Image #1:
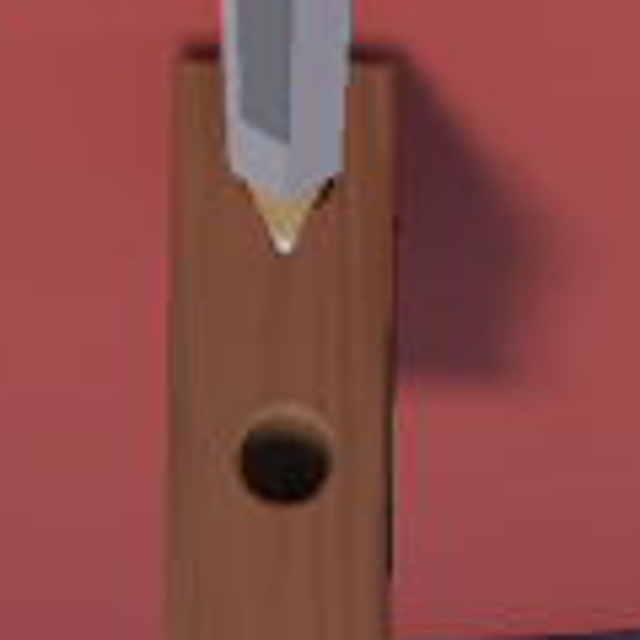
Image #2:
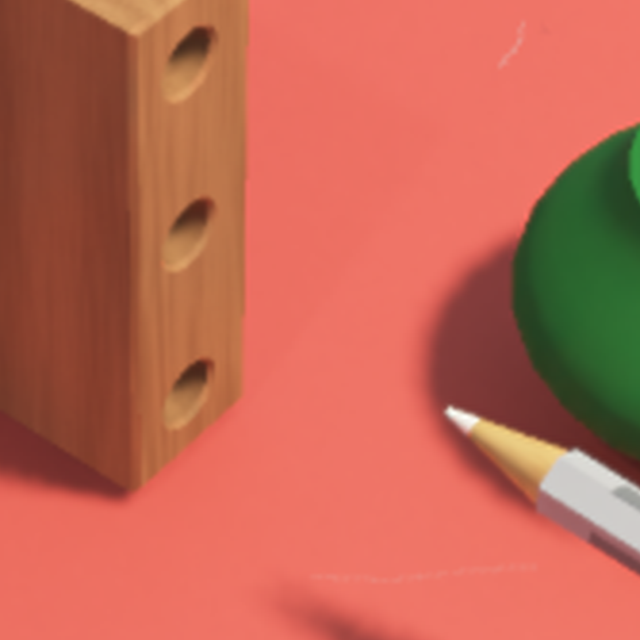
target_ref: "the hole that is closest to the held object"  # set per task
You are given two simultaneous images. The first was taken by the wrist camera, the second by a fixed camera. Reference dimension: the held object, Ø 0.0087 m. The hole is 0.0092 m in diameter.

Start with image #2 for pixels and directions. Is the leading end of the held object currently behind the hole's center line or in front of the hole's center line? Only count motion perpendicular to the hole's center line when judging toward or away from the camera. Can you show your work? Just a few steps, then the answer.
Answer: Image #2: leading end at [448, 411], hole at [189, 234]
Image #1: leading end at [285, 247], hole at [285, 456]
Let g be the gap along the axis, d the offset away from image #2's camera, and s the offset downward in image #2
s ≈ 2.5 mm
In image #2 it looks 37.9 mm out along the axis: 0.89 g + 0.45 d = 37.9
In image #1 it looks 15.6 mm out along the axis: 0.28 g + 0.78 d + 0.56 s = 15.6
Solving: g = 40.8 mm, d = 3.6 mm
Answer: Behind
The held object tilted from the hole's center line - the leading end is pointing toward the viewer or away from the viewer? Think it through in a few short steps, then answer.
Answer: Leading end at [448, 411]
20 mm back along its center line: [580, 495]
If it were straight, that would be at [581, 490]
The difference has a component of 1.8 px away from the viewer
At about 2.96 px/mm, that's 1.8 / 2.96 = 0.6 mm
Its back end leans asin(0.6 / 20) = 2° that way, so its leading end points toward the viewer
Answer: Toward
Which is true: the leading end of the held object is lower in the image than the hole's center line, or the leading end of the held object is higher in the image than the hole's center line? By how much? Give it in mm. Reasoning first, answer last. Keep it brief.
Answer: Leading end at [448, 411], hole at [189, 234]
Gap along the axis ≈ 40.7 mm
Pushed straight in, it lands at [189, 258]
Its miss has a component of 20.3 px toward the bottom of the picture
Scale that way ≈ 8.06 px/mm
Offset = 20.3 / 8.06 = 2.5 mm
Answer: Lower, 2.5 mm
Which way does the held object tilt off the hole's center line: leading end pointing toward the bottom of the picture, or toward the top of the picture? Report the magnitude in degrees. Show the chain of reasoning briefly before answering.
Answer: Leading end at [448, 411]
20 mm back along its center line: [580, 495]
If it were straight, that would be at [581, 490]
The difference has a component of 4.5 px toward the bottom of the picture
At about 8.45 px/mm, that's 4.5 / 8.45 = 0.5 mm
Its back end leans asin(0.5 / 20) = 1° that way, so its leading end points toward the top of the picture
Answer: Up, 1 degree
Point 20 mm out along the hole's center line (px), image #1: [285, 389]
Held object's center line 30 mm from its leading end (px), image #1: [285, 29]
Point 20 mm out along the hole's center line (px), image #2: [314, 308]
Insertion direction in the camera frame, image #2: [-0.80, -0.42, 0.43]
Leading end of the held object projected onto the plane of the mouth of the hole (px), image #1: [286, 414]
